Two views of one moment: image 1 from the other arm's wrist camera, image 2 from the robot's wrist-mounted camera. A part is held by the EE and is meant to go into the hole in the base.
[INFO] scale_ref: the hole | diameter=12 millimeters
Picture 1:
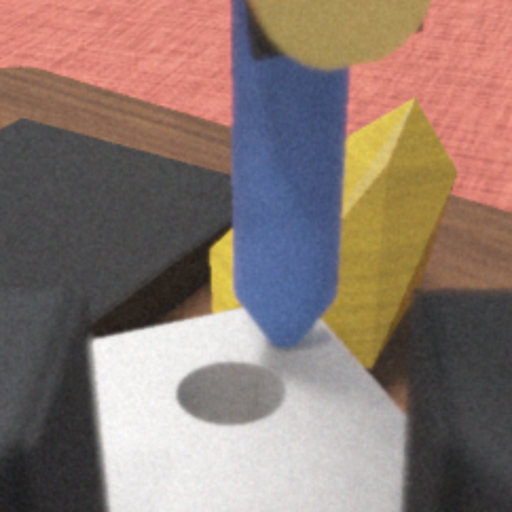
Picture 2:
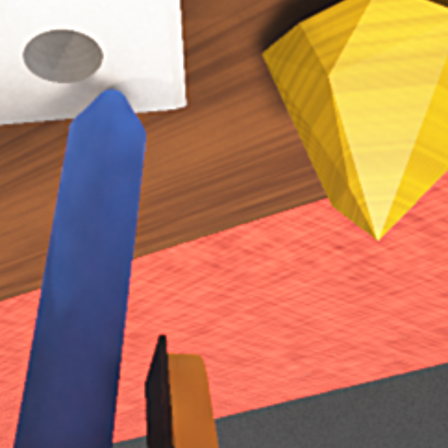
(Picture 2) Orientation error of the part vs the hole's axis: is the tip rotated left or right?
right

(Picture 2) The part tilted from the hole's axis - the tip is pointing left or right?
right
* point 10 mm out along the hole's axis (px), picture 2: (60, 111)
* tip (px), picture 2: (112, 98)

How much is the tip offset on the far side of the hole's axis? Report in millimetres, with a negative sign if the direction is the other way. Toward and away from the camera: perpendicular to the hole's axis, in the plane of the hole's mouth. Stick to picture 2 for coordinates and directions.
8

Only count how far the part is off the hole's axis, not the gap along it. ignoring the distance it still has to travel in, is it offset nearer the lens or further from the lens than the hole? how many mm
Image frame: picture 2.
further from the lens, 8 mm
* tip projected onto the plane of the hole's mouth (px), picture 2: (112, 91)
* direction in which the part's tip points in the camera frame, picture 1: [-0.03, 0.79, 0.61]
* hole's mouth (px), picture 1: (230, 392)
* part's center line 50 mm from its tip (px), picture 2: (66, 416)
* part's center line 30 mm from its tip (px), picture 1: (289, 105)
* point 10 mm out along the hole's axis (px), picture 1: (230, 314)

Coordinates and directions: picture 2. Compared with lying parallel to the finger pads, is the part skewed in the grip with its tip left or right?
right
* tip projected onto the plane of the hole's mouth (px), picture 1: (284, 345)
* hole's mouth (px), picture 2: (62, 57)
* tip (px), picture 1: (284, 335)

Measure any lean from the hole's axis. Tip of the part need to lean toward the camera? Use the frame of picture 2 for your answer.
Yes

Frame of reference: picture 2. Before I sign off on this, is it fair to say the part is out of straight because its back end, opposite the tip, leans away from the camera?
No
